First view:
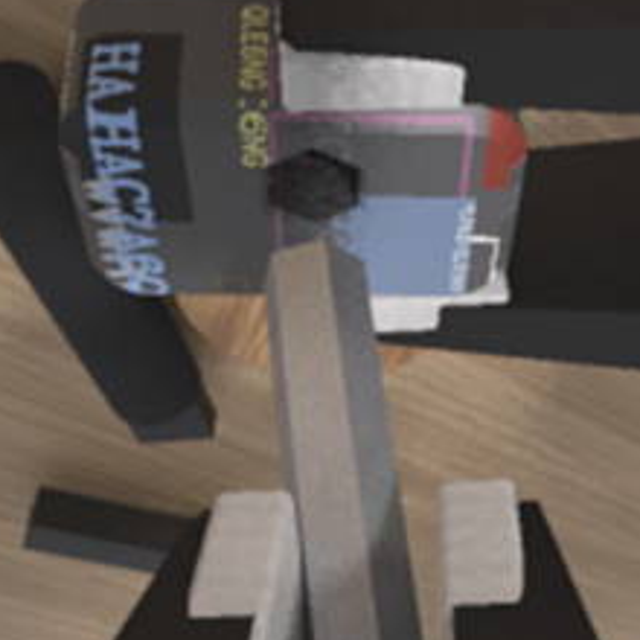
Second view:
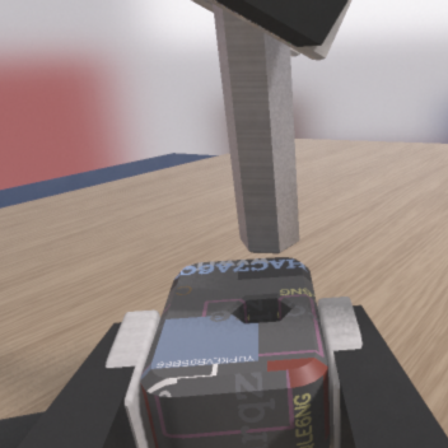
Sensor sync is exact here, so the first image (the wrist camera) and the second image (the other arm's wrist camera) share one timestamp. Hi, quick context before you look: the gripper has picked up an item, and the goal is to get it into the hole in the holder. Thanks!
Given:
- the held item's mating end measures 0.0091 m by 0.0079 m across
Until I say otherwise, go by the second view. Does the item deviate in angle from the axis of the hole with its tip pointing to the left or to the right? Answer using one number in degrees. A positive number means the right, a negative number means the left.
0
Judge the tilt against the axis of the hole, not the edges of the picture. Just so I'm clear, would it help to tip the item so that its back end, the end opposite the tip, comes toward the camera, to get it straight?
No
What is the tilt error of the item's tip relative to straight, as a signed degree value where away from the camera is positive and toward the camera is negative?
+6°
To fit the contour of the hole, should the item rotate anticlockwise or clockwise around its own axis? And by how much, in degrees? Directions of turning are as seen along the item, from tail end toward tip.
Anticlockwise, 12°
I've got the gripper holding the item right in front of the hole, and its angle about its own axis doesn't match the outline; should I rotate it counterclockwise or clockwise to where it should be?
Rotate it 12° counterclockwise.
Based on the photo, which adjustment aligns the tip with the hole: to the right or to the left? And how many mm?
Left, 2.1 mm
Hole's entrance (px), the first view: (314, 191)
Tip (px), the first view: (312, 269)
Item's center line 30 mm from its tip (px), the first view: (353, 585)
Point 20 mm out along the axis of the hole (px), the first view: (314, 370)
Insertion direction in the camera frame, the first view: [-0.07, -0.87, 0.49]
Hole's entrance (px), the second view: (261, 307)
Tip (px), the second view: (269, 242)
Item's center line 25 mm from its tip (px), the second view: (254, 61)
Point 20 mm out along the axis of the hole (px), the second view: (250, 183)
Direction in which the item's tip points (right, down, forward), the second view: [0.03, 0.83, 0.55]
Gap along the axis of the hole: 10.9 mm
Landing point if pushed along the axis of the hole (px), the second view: (274, 306)
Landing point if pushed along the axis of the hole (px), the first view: (312, 175)
